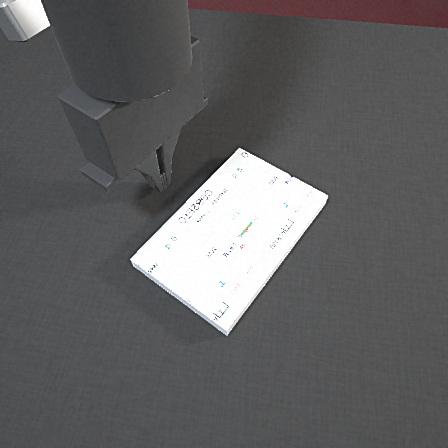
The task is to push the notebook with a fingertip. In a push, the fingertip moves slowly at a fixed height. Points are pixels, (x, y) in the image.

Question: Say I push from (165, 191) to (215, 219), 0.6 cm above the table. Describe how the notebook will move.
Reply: It slides along with almost no turn.
